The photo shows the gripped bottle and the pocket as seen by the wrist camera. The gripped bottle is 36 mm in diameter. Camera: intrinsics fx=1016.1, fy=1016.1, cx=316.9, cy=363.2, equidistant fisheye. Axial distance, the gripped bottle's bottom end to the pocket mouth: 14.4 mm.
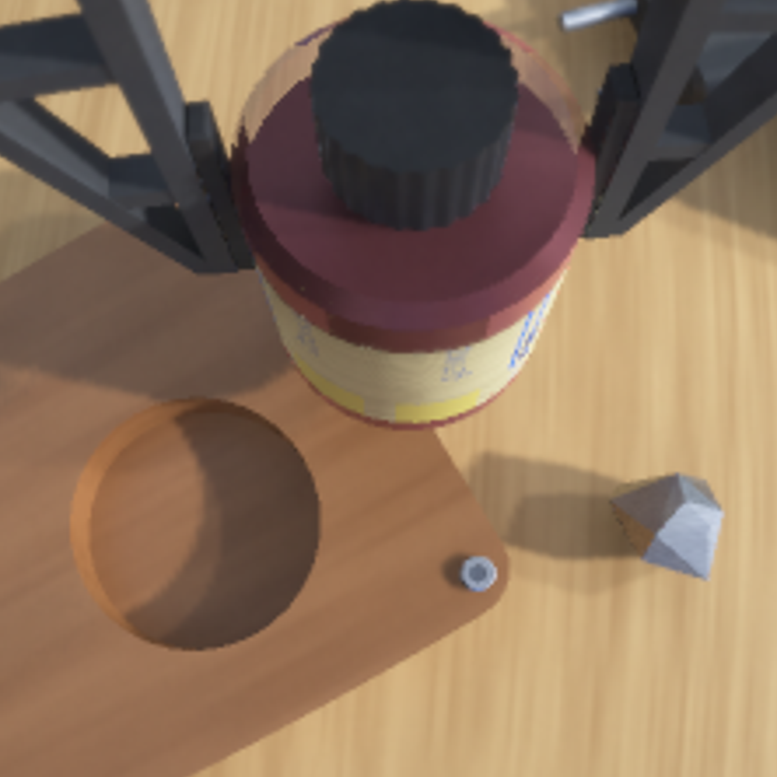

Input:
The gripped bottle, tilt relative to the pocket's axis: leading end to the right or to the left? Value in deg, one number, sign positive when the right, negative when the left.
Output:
0.0
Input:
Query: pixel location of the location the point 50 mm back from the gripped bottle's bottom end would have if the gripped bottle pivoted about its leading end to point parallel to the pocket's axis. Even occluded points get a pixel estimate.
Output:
(413, 132)
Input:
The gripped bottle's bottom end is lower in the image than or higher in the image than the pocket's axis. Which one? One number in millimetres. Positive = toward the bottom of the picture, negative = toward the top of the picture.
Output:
-27.9
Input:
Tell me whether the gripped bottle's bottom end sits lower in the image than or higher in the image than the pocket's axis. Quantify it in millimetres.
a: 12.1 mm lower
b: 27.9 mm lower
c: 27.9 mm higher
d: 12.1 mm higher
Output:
c
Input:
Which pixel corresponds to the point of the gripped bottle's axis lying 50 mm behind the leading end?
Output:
(413, 132)
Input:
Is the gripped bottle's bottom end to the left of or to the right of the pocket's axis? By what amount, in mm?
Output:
Right, 32.4 mm
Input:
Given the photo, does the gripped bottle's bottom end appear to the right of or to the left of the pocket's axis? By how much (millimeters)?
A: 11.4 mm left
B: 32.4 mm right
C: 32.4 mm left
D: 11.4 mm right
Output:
B
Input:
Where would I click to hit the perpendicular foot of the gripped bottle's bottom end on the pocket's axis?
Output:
(171, 509)
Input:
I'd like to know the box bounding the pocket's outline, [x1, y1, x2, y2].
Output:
[70, 398, 319, 650]
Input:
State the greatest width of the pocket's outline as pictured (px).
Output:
254 px
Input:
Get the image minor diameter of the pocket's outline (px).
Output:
248 px
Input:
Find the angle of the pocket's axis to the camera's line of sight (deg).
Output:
13.3 deg
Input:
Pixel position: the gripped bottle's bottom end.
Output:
(408, 306)
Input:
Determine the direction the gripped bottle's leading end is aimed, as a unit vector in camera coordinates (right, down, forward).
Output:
[0.07, 0.27, 0.96]
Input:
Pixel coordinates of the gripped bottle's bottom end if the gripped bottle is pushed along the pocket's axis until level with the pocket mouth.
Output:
(407, 337)
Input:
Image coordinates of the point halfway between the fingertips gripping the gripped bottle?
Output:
(410, 238)
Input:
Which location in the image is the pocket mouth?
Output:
(192, 522)
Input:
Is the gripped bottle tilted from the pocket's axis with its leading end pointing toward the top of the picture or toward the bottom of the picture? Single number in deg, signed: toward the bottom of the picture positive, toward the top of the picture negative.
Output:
0.1
